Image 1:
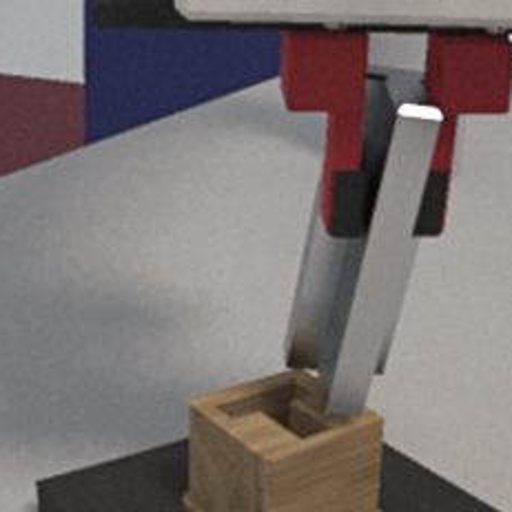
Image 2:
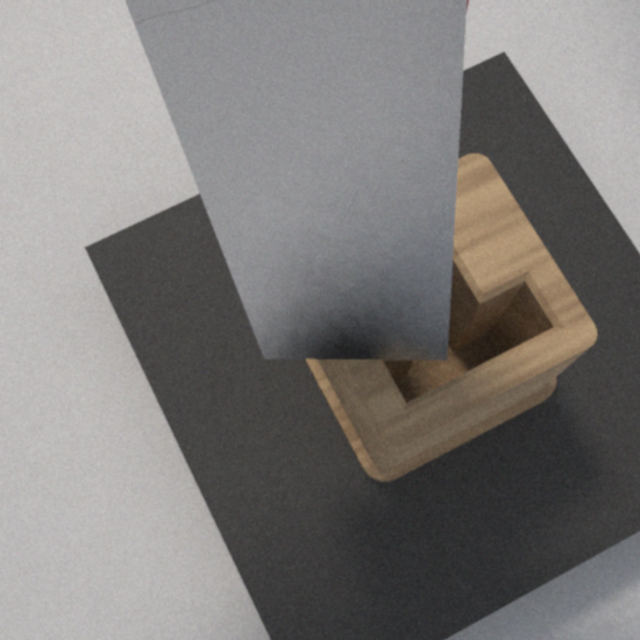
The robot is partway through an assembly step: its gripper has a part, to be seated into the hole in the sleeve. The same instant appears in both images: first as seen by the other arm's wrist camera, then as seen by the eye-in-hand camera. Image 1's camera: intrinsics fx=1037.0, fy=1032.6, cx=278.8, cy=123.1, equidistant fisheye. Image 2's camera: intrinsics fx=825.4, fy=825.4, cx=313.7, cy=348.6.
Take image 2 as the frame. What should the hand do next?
Swing the part's rear end 9° to the right and 9° nearer to the camera, pivoting on its tip. Roll it 30° anticlockwise, as seen from its rear end. Move the part 12.4 mm to the right and 4.7 mm further from the camera. Then push it straight in.
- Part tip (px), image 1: (336, 385)
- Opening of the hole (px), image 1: (285, 410)
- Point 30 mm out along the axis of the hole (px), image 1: (289, 306)
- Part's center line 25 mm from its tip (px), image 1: (355, 307)
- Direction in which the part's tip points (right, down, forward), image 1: [-0.17, 0.91, 0.39]
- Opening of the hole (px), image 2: (439, 291)
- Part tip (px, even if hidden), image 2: (358, 285)
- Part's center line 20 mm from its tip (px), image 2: (348, 206)
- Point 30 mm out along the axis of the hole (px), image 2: (472, 210)
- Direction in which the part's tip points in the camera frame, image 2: [0.12, 0.45, 0.88]
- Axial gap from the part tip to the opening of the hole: 6.1 mm
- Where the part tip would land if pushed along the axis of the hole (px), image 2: (357, 298)
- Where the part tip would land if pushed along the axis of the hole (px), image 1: (334, 406)
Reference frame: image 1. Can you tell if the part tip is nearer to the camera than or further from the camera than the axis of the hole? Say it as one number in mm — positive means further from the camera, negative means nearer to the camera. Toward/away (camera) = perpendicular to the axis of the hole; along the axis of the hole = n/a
3.9
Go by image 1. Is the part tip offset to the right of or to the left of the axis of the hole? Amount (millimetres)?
12.7 mm right
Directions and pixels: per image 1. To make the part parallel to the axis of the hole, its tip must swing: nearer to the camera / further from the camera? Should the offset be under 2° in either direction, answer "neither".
Nearer
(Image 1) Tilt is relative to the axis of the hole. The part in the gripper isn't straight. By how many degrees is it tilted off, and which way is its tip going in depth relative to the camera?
10°, tip away from the camera
